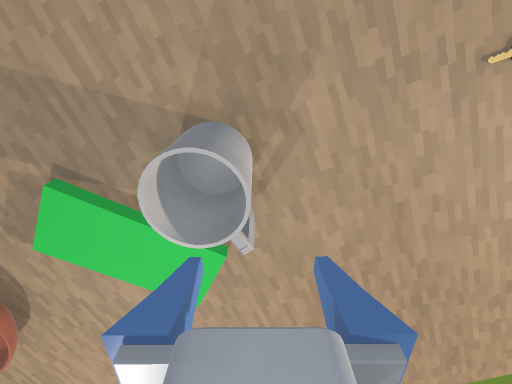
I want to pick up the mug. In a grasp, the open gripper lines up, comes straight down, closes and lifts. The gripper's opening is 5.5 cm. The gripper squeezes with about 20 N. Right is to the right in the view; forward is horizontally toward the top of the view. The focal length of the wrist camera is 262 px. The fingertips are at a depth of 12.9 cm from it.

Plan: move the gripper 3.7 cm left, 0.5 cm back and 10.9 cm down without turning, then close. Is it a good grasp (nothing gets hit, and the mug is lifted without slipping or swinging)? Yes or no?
No

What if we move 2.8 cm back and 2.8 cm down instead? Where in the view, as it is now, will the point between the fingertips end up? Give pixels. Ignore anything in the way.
(257, 268)

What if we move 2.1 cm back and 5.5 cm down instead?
(257, 235)
